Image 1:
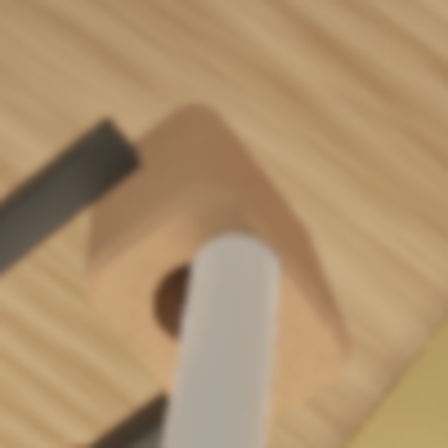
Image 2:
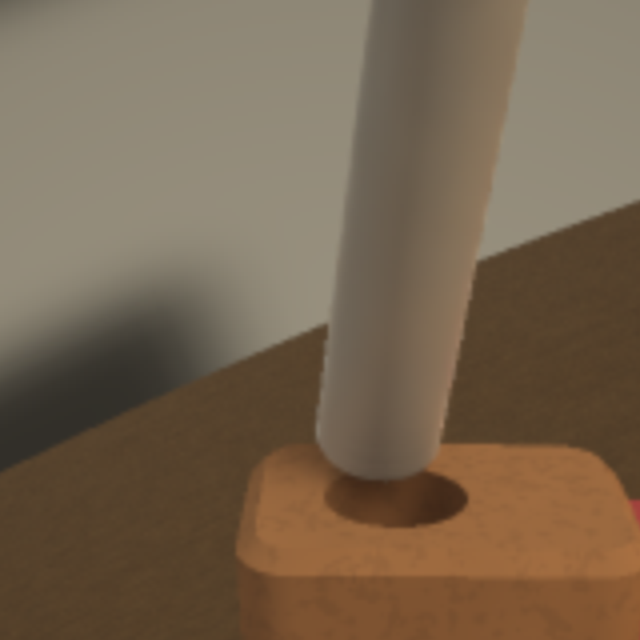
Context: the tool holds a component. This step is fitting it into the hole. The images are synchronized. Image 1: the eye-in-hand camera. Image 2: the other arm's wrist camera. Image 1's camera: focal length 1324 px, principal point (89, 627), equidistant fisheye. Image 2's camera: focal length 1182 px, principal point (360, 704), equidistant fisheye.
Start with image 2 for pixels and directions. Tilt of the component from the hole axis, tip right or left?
left

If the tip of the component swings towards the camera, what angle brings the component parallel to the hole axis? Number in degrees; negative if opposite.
15

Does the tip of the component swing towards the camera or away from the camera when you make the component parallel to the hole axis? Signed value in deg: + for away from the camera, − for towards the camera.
-15

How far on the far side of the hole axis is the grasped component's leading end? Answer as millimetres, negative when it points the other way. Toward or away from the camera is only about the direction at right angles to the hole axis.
7
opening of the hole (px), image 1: (197, 304)
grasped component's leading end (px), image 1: (236, 267)
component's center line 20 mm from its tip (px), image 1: (224, 364)
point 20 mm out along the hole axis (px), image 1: (205, 367)
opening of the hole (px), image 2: (396, 496)
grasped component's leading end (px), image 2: (376, 446)
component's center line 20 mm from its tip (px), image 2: (408, 246)
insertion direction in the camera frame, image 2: [0.00, 0.82, 0.57]
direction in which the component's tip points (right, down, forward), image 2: [-0.12, 0.64, 0.76]
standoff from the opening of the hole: 2 mm
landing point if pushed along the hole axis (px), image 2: (376, 461)
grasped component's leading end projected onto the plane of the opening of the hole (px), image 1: (236, 263)

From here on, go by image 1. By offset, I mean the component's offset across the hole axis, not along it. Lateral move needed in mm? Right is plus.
-6 mm
